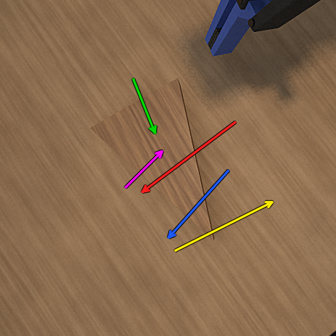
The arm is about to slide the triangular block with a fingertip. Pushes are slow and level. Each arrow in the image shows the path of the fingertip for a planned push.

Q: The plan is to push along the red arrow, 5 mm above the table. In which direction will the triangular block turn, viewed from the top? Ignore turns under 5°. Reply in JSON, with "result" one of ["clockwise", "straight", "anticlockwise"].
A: {"result": "clockwise"}
